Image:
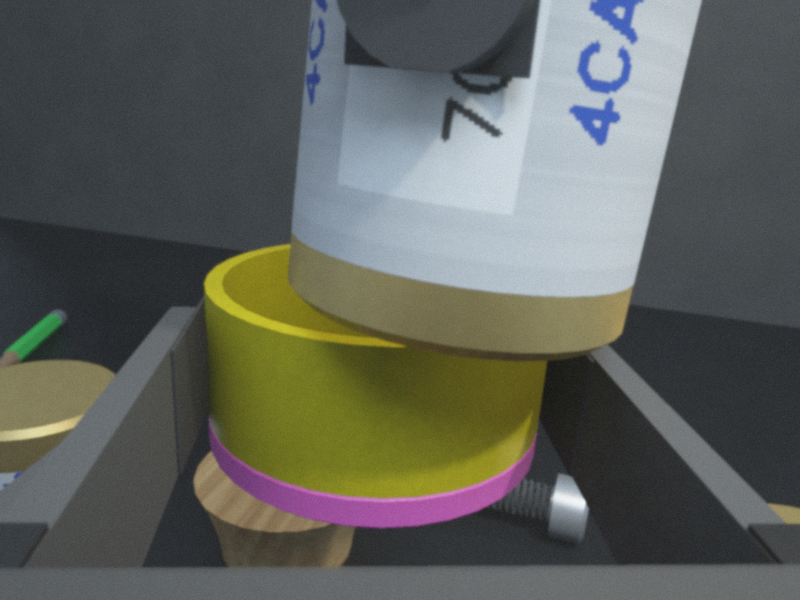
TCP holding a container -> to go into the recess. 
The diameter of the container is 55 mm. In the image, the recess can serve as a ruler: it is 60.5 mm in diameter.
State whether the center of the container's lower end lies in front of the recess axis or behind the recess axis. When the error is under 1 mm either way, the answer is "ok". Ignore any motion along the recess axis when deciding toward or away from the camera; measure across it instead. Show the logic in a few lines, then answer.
Leading end at [451, 302], recess at [381, 280]
Gap along the axis ≈ 2.3 mm
Pushed straight in, it lands at [450, 315]
Its miss has a component of 29.6 px toward the viewer
Scale that way ≈ 1.7 px/mm
Offset = 29.6 / 1.7 = 17.4 mm
Answer: in front
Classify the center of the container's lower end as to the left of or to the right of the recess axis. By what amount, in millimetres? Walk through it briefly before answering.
Leading end at [451, 302], recess at [381, 280]
Gap along the axis ≈ 2.3 mm
Pushed straight in, it lands at [450, 315]
Its miss has a component of 70.3 px to the right
Scale that way ≈ 5.47 px/mm
Offset = 70.3 / 5.47 = 12.9 mm
Answer: right, 12.9 mm
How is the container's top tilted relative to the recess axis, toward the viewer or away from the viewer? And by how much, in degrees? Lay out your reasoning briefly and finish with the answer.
Leading end at [451, 302]
30 mm back along its center line: [480, 120]
If it were straight, that would be at [468, 118]
The difference has a component of 0.7 px away from the viewer
At about 0.53 px/mm, that's 0.7 / 0.53 = 1.3 mm
Its top leans asin(1.3 / 30) = 2° that way, so its leading end points toward the viewer
Answer: away, 2 degrees
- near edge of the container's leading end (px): [459, 356]
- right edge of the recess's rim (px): [536, 291]
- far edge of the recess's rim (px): [390, 244]
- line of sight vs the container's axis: 75 degrees
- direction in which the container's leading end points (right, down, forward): [-0.13, 0.95, 0.27]
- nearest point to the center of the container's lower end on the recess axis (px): [382, 269]
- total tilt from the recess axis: 5 degrees
